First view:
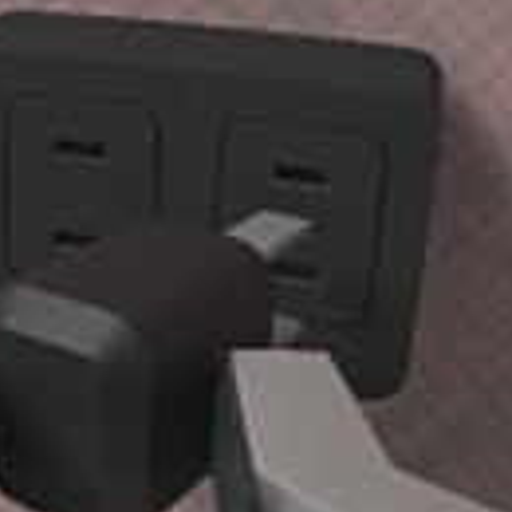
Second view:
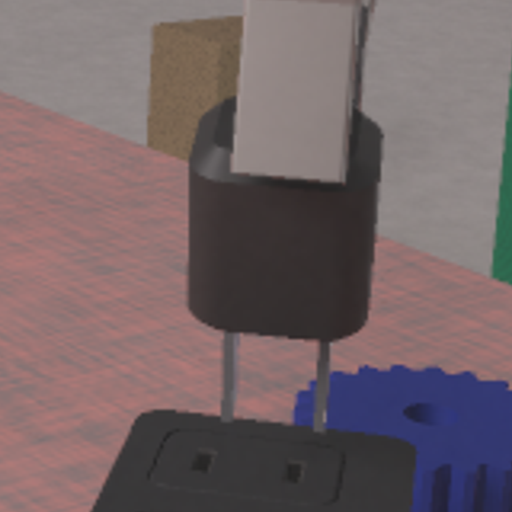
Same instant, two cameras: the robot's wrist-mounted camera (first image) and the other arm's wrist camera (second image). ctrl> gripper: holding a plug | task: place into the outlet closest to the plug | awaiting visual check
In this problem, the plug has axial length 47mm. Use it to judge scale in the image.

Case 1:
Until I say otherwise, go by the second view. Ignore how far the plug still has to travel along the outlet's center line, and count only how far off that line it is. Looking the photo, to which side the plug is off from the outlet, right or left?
Right
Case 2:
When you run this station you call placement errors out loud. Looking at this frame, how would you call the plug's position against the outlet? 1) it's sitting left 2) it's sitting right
2
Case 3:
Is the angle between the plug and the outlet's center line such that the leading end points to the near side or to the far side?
far side
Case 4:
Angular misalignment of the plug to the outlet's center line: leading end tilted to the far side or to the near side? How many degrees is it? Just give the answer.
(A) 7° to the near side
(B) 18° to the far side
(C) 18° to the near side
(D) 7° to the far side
B
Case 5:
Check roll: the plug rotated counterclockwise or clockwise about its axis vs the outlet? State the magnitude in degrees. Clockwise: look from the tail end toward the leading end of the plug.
1° counterclockwise
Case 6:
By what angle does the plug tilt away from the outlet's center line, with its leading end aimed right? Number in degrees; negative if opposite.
+1
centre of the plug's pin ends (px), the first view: (284, 271)
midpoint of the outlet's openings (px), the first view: (296, 225)
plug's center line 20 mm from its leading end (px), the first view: (199, 328)
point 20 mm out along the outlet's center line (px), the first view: (272, 283)
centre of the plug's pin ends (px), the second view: (274, 414)
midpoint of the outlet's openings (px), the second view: (248, 465)
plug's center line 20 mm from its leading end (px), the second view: (280, 299)
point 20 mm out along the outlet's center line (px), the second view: (258, 330)
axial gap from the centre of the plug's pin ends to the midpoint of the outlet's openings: 8 mm
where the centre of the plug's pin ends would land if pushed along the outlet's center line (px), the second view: (270, 468)
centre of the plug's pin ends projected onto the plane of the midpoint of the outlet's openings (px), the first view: (293, 248)
